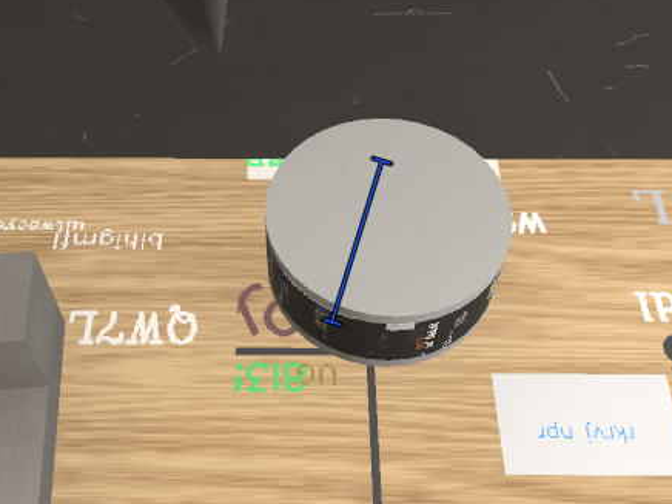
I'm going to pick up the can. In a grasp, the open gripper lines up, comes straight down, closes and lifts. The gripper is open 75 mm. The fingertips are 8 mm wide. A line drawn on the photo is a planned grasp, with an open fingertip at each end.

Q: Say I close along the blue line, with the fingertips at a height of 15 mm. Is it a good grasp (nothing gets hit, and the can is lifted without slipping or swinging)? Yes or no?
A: No
